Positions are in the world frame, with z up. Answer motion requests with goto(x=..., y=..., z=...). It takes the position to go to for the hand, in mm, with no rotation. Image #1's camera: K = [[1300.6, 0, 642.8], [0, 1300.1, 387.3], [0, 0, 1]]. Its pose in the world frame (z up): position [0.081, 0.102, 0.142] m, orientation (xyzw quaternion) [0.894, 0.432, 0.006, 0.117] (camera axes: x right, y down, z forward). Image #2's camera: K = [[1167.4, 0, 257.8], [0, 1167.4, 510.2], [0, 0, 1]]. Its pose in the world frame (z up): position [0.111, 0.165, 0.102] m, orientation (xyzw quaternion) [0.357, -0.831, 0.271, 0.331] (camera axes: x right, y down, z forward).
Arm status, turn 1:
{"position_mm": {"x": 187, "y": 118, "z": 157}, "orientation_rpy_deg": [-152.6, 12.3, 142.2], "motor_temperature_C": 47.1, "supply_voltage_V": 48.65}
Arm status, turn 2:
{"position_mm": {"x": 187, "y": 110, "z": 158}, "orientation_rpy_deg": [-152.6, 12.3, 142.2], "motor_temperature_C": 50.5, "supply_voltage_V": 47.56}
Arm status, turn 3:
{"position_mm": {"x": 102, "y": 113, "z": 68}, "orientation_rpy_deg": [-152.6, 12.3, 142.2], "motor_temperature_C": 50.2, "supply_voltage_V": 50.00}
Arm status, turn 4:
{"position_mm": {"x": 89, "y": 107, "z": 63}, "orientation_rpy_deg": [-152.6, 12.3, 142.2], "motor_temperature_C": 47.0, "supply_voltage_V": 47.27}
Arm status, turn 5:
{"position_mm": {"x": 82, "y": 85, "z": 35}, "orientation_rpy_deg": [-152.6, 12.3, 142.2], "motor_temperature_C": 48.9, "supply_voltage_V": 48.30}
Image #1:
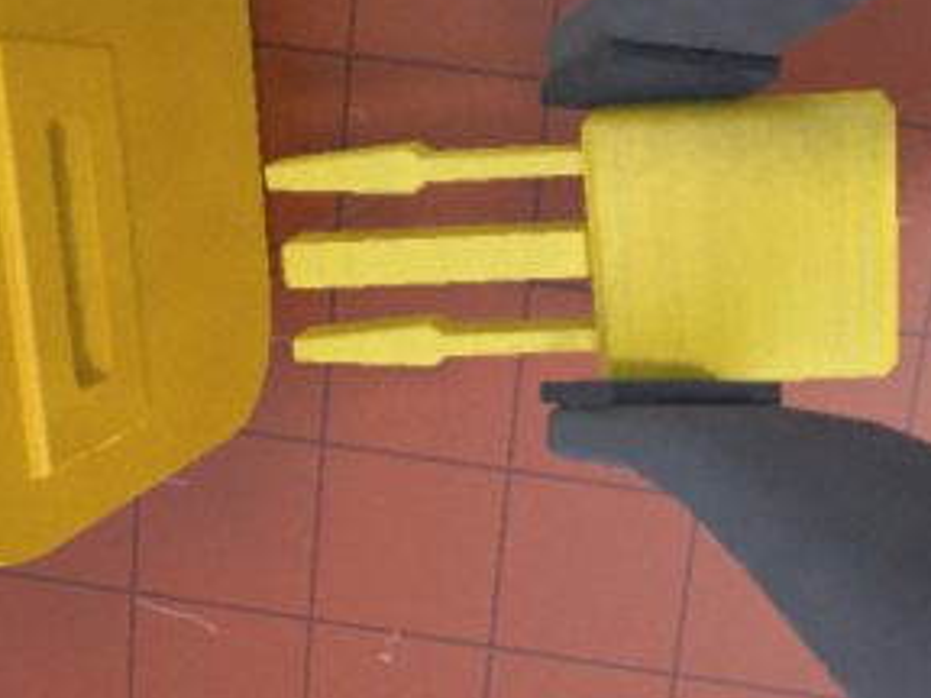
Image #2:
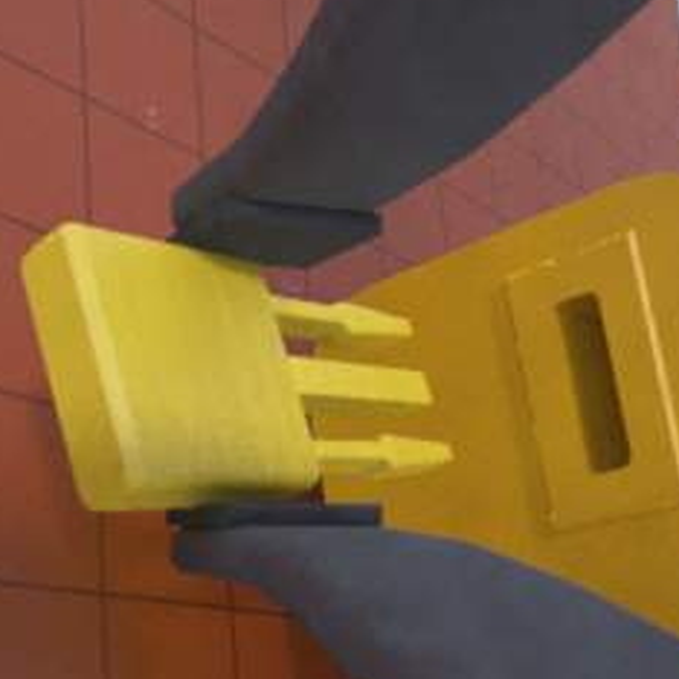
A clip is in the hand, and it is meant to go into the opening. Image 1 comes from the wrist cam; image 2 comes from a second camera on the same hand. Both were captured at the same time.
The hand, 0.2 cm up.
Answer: goto(x=82, y=85, z=37)
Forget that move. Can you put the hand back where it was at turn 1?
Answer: goto(x=187, y=118, z=157)
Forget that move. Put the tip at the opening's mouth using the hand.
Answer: goto(x=74, y=79, z=51)
